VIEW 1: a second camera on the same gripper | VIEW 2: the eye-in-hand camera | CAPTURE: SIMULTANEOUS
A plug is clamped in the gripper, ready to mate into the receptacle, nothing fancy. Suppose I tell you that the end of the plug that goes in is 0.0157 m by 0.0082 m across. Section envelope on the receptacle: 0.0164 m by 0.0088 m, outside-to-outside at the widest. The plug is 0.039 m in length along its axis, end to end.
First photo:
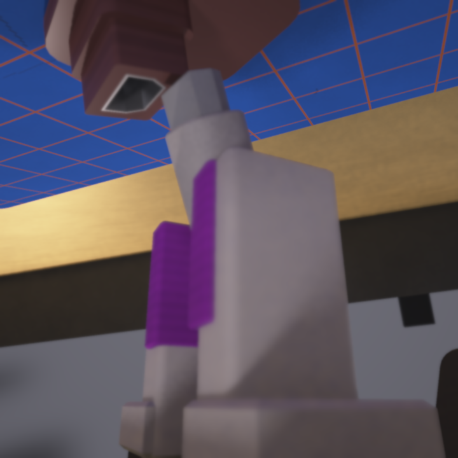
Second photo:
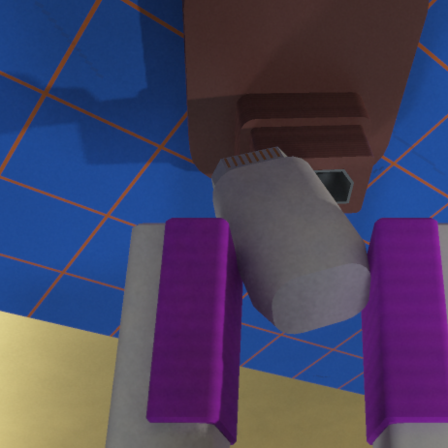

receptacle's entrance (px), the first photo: [134, 96]
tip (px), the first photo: [191, 81]
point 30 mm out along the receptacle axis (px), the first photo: [150, 226]
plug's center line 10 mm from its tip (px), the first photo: [203, 128]
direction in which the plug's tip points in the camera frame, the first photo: [-0.26, -0.96, -0.12]
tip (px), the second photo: [251, 170]
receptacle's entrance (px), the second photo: [312, 188]
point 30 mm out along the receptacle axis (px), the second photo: [344, 306]
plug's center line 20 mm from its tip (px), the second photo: [283, 228]
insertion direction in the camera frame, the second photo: [-0.18, -0.79, 0.58]
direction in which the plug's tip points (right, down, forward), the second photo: [-0.33, -0.61, 0.72]
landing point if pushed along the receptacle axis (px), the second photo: [250, 164]
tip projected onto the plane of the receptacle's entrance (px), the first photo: [190, 72]
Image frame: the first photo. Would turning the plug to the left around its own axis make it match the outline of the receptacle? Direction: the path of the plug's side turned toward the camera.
no
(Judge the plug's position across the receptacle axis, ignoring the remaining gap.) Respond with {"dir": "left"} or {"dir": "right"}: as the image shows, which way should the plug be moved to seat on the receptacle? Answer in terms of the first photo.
{"dir": "left"}
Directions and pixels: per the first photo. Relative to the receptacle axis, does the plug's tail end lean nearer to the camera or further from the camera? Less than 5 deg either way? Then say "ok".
further
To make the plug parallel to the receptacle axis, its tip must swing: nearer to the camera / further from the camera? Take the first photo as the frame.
further
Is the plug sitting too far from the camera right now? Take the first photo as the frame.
No
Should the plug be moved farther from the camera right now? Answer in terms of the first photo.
Yes
